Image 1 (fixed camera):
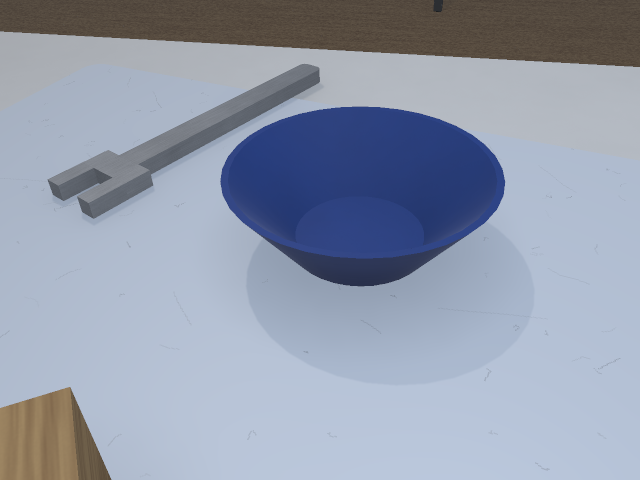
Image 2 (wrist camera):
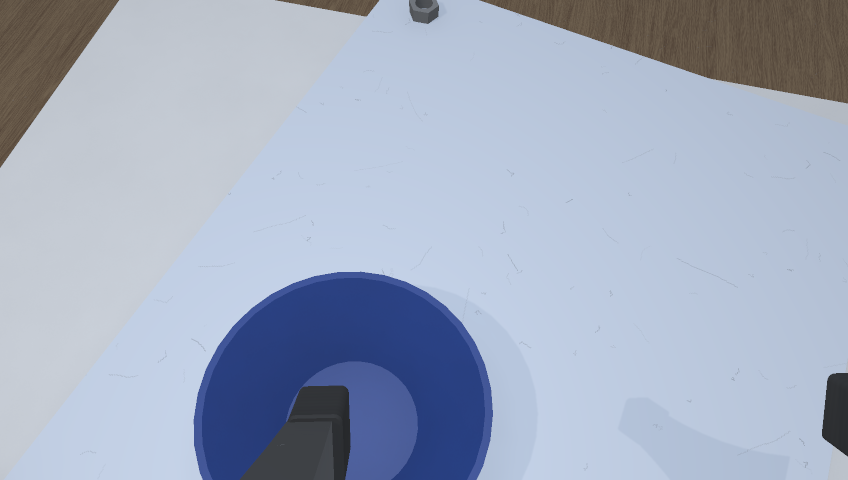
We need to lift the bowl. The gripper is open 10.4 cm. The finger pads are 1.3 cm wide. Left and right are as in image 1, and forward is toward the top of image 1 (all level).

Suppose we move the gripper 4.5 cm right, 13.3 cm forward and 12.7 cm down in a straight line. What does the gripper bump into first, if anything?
Nothing
